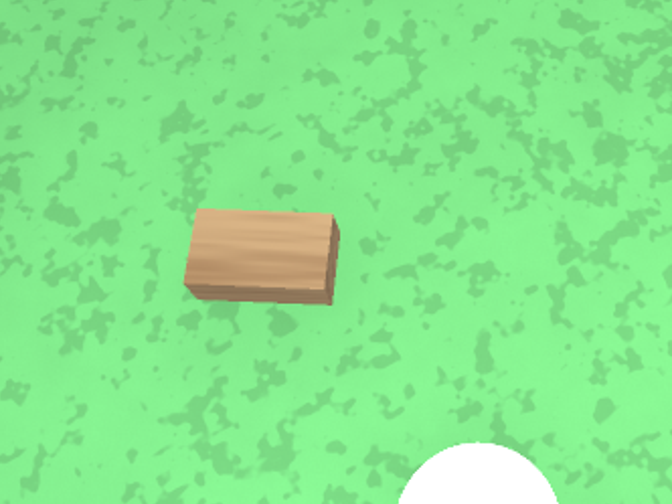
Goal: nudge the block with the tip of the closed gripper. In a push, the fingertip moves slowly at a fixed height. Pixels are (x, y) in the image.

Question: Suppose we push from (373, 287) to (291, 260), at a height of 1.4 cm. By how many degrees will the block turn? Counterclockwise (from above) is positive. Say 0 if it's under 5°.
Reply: 0

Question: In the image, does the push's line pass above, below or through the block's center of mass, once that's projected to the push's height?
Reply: Through it

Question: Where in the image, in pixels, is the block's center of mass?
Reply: (264, 257)

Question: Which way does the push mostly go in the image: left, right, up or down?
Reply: left
